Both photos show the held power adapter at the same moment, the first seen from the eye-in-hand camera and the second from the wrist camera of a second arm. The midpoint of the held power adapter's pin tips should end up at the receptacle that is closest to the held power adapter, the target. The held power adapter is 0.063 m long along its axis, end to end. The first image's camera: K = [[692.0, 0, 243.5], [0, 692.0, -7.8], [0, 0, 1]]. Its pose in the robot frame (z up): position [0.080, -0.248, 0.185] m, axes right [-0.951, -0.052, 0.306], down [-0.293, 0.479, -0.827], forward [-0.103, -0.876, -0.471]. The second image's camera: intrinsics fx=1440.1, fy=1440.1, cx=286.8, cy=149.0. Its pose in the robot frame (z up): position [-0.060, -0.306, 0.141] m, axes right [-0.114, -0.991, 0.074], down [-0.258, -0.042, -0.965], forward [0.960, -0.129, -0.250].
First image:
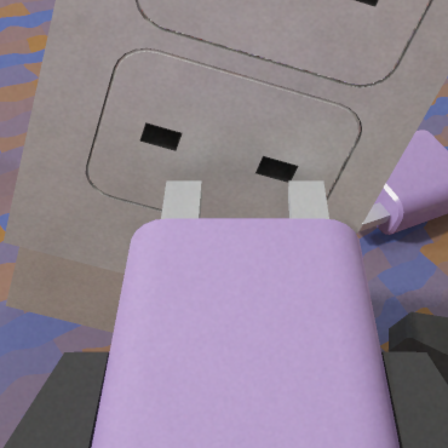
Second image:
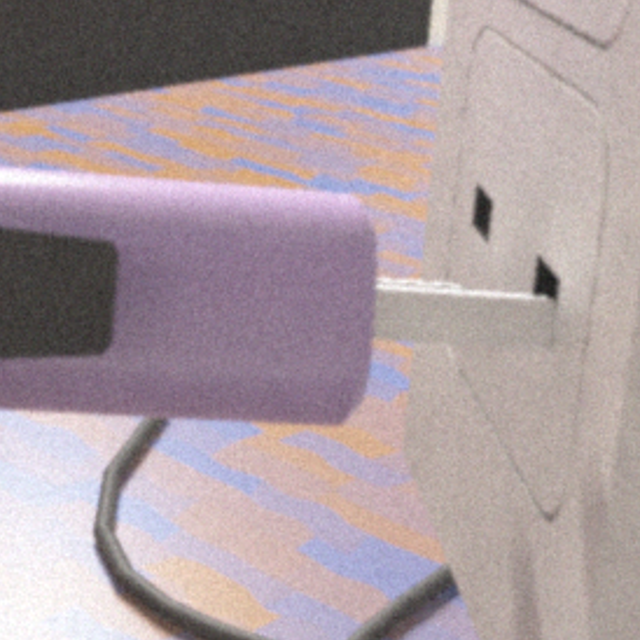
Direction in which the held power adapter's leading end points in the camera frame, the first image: [0.00, -0.45, 0.89]
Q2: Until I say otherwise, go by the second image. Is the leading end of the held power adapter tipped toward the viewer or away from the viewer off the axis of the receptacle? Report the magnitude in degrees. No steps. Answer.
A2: Away, 3°
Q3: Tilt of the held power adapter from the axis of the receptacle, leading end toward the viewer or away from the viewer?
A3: Away
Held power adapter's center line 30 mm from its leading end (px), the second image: (161, 291)
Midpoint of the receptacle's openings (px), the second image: (511, 248)
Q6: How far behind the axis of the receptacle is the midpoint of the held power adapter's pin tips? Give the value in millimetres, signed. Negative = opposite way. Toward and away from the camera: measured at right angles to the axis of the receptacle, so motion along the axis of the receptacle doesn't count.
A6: -5
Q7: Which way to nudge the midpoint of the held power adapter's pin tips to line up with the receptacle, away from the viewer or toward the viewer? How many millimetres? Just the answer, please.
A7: Away, 5 mm
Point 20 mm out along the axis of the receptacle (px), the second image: (296, 241)
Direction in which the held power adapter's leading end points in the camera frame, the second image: [0.98, 0.08, 0.18]
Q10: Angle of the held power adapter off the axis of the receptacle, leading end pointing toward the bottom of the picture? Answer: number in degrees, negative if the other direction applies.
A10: +2
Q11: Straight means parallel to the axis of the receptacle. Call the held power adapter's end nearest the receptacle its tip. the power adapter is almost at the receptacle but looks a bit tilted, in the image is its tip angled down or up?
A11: its tip is angled down.
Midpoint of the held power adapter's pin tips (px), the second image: (498, 313)
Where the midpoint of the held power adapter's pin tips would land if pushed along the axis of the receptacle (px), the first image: (245, 178)
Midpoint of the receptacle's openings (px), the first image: (219, 153)
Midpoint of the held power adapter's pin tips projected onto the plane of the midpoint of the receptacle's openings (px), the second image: (525, 314)
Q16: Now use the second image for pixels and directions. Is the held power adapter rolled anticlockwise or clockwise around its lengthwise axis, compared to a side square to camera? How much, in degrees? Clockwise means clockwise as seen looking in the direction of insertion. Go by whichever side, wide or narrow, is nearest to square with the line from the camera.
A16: Clockwise, 2°
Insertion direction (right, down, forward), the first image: [0.05, -0.48, 0.88]
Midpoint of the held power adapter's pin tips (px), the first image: (245, 187)
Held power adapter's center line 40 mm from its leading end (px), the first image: (245, 401)
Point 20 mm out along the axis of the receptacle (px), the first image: (208, 241)
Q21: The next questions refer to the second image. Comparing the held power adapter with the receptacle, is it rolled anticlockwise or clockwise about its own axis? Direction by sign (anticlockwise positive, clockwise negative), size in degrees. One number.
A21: +18
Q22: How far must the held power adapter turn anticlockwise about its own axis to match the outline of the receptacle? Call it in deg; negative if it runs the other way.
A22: -18
